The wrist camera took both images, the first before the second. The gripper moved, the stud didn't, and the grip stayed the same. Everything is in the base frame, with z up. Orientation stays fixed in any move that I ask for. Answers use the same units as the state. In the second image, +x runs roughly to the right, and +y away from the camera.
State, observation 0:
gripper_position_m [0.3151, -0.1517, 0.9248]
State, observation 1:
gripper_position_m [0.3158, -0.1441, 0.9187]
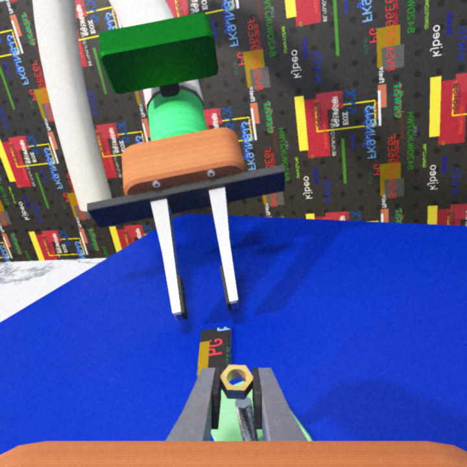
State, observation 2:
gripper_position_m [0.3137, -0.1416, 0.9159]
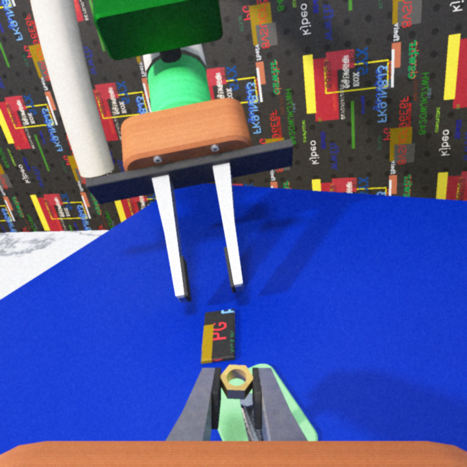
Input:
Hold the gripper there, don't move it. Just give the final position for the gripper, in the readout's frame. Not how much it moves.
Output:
[0.3137, -0.1416, 0.9159]
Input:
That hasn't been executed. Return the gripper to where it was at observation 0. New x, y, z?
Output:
[0.3151, -0.1517, 0.9248]
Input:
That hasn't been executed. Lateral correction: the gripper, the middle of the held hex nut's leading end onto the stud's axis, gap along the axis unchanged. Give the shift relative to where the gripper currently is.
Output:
[0.0027, 0.0016, 0.0000]
